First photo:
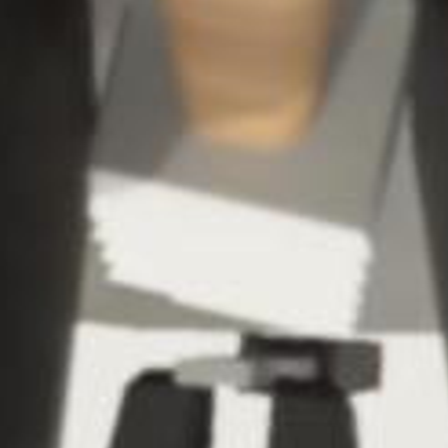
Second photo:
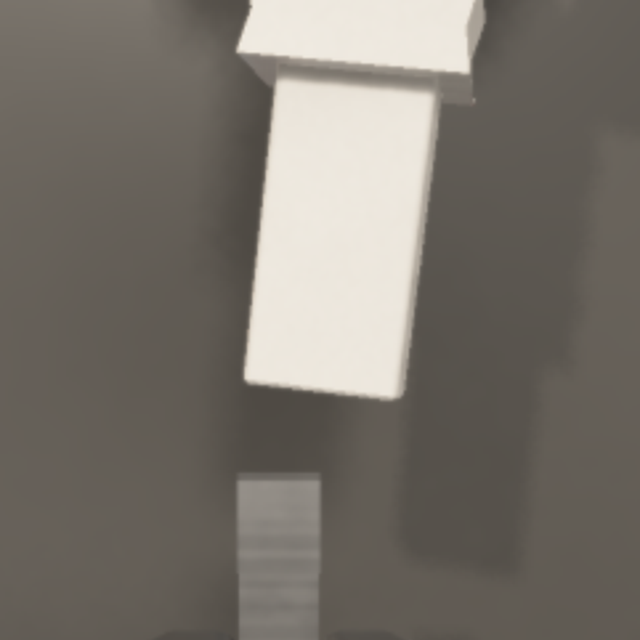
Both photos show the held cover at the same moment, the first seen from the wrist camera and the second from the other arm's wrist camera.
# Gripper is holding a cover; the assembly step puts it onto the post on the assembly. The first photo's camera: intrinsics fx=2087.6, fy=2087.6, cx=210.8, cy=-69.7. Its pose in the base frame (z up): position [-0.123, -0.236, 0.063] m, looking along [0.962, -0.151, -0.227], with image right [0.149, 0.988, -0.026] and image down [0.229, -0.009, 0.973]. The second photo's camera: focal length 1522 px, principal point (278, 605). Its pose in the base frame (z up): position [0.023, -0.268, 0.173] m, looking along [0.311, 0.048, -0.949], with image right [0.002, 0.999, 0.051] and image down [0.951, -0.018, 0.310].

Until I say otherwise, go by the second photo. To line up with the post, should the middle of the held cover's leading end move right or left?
left
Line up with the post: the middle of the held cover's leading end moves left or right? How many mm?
3.6 mm left
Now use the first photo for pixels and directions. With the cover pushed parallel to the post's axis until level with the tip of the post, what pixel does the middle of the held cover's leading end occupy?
(264, 270)
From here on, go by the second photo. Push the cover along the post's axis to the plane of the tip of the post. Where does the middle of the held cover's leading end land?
(324, 449)
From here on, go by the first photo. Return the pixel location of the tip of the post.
(212, 372)
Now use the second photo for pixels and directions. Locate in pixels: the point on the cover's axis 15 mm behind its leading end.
(347, 200)
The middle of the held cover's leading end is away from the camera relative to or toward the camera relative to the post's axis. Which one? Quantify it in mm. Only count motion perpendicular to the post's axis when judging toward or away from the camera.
8.6 mm away
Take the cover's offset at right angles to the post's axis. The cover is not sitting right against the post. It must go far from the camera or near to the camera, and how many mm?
Near to the camera, by 8.6 mm.
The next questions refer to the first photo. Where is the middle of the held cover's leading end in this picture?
(257, 268)
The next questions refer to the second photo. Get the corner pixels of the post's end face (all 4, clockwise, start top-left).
(238, 473), (319, 473), (320, 480), (237, 480)
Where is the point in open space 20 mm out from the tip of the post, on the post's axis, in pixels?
(278, 208)
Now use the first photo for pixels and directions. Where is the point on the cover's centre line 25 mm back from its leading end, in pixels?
(255, 198)
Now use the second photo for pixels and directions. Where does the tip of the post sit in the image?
(278, 476)
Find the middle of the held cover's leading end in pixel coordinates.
(325, 390)
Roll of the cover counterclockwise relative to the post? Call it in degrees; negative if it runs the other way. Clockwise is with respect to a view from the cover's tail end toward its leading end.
-9
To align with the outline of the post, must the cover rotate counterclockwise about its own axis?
yes
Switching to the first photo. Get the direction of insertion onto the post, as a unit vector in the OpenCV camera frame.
[0.15, 0.19, 0.97]
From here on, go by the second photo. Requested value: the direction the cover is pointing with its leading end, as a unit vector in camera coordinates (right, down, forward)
[-0.11, 0.98, 0.18]
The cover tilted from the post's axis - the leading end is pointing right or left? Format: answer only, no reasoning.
left
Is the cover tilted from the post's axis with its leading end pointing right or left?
left
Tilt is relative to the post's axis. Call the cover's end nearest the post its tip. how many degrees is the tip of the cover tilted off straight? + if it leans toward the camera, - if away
+10°
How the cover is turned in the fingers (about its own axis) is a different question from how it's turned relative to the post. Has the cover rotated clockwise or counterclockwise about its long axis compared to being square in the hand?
clockwise
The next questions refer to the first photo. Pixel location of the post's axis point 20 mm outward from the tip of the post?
(171, 375)
